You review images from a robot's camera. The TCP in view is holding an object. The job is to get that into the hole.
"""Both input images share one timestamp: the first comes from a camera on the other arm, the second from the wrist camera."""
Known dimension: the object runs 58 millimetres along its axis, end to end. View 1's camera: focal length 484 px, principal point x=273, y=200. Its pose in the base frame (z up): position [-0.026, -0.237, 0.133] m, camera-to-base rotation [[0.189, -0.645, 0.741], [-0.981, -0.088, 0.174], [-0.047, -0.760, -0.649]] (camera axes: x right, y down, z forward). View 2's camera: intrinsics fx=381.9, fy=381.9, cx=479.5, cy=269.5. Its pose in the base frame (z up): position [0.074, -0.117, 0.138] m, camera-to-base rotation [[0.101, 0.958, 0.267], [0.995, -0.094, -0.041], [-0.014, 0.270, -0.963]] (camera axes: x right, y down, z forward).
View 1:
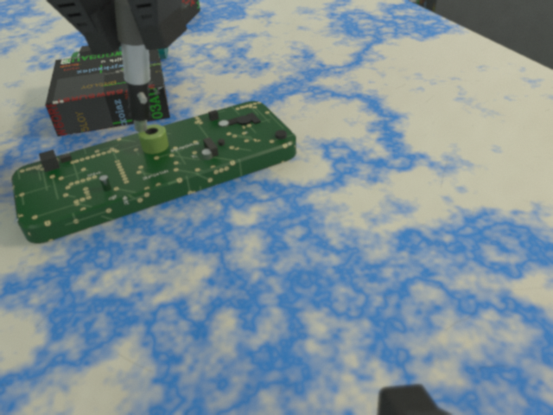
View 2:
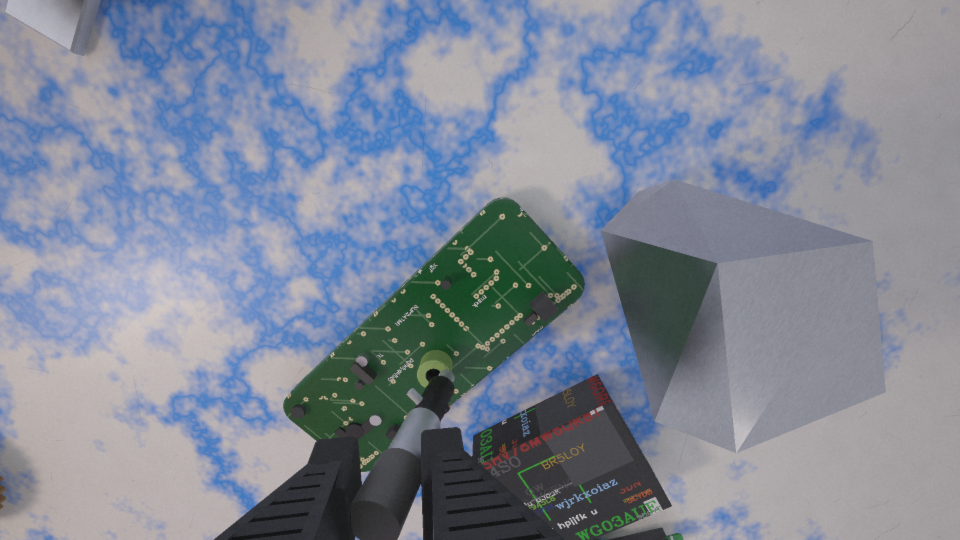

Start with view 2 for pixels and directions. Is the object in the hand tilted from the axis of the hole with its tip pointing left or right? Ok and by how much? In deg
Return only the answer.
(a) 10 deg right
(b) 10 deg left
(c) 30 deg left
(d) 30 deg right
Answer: a
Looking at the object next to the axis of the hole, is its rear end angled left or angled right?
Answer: Left
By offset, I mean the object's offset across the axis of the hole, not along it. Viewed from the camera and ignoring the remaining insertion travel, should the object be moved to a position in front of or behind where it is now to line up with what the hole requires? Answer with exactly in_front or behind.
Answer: behind
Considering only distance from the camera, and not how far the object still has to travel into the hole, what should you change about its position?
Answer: Move it farther from the camera
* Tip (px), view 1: x=141, y=128
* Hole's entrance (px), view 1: x=151, y=131
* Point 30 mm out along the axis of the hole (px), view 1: x=136, y=68
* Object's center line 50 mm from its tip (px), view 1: x=133, y=19
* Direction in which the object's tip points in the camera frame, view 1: [-0.12, 0.73, 0.67]
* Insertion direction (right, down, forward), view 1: [0.05, 0.76, 0.65]
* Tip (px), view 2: x=447, y=376
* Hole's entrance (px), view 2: x=433, y=376
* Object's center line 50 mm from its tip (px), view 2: x=387, y=493
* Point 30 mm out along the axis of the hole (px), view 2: x=419, y=433
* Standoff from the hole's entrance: 0.0010 m
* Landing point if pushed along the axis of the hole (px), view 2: x=447, y=374
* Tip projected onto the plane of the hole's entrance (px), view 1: x=141, y=130
